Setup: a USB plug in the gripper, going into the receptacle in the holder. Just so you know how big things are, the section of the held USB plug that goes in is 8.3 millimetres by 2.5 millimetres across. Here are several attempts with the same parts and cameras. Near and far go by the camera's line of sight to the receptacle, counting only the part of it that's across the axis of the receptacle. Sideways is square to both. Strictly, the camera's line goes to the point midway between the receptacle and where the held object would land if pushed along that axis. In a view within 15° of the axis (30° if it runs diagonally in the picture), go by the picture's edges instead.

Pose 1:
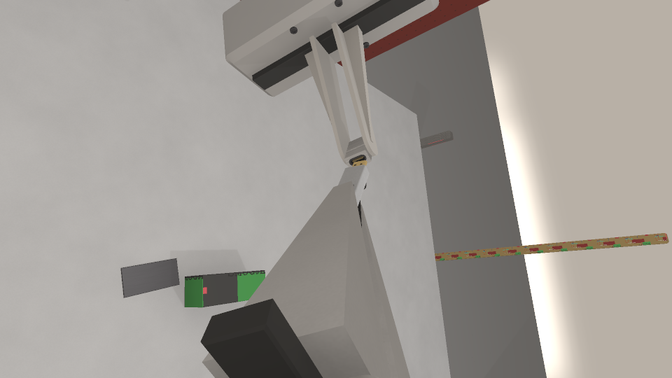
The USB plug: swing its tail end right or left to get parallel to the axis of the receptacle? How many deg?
6° right
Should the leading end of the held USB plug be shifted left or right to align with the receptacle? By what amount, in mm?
2 mm left
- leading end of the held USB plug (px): (360, 162)

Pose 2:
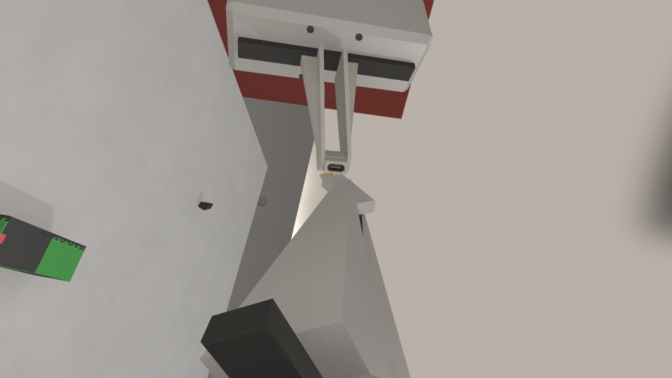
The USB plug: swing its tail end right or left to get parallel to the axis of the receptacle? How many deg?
15° left
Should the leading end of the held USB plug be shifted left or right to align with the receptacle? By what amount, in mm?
7 mm right
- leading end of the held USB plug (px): (326, 175)

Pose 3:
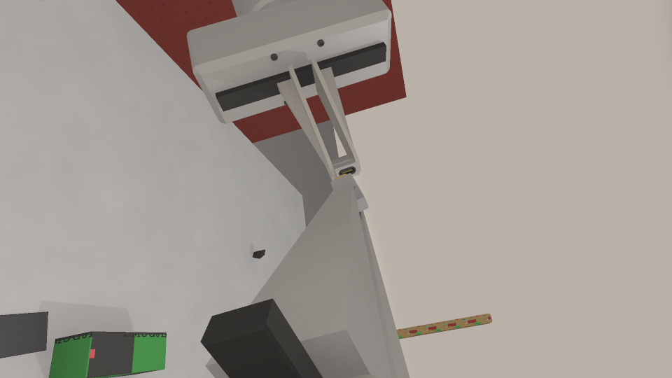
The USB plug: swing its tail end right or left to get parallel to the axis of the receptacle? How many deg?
2° right
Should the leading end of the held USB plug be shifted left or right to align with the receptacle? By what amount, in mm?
5 mm right
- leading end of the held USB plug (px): (340, 177)

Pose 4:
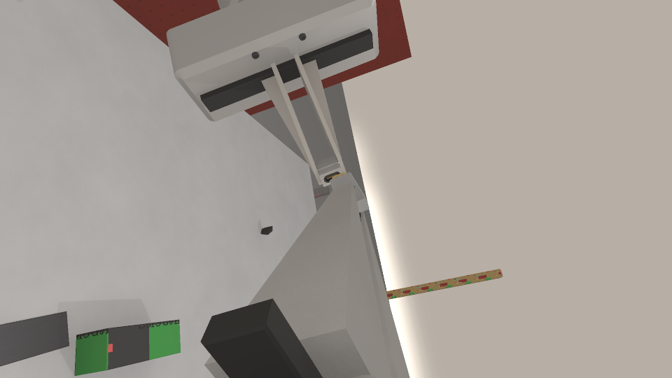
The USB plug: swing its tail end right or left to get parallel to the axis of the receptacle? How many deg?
0°
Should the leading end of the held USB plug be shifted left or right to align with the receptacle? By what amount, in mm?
4 mm left
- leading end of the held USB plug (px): (338, 175)

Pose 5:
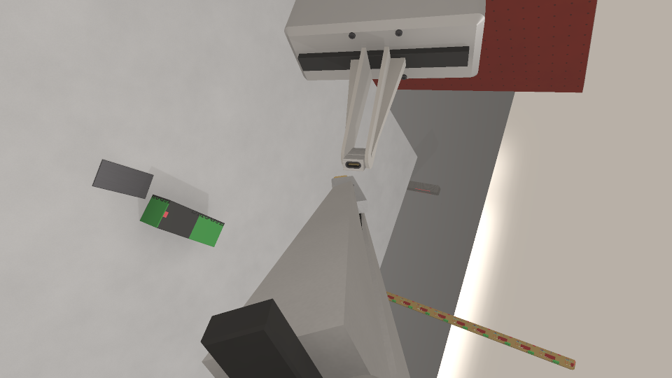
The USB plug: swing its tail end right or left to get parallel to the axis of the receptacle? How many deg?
28° left
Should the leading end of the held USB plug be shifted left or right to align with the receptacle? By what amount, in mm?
0 mm
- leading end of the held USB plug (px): (340, 177)

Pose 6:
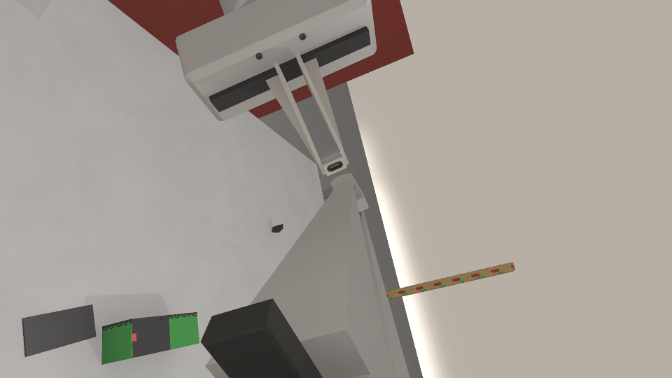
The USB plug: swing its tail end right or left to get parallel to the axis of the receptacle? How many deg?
0°
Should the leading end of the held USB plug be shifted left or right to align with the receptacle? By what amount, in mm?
0 mm
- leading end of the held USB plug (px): (340, 177)

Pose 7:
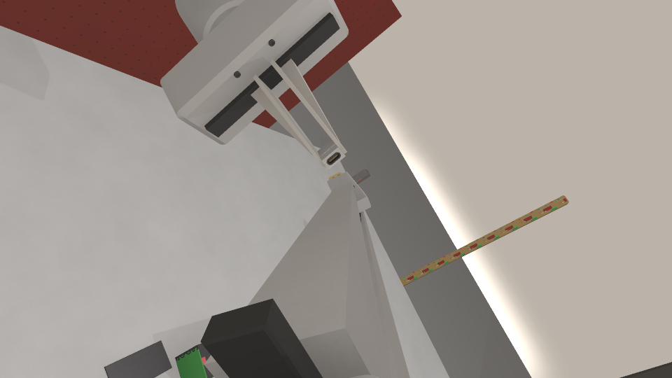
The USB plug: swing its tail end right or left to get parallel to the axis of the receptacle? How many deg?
4° left
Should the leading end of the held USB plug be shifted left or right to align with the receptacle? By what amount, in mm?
4 mm right
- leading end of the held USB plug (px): (335, 176)

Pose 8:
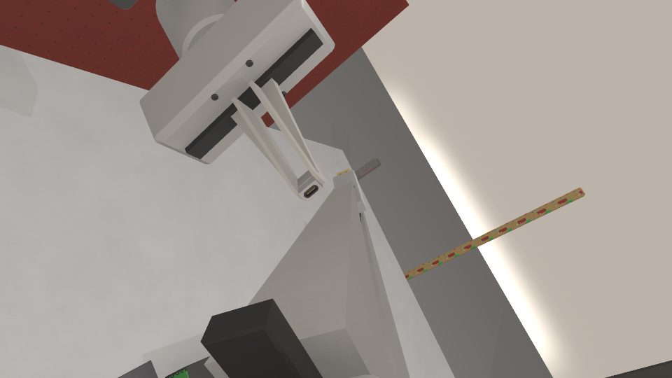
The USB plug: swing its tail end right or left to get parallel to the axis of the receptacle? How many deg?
4° right
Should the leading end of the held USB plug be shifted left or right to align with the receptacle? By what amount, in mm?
21 mm left
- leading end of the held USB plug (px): (343, 172)
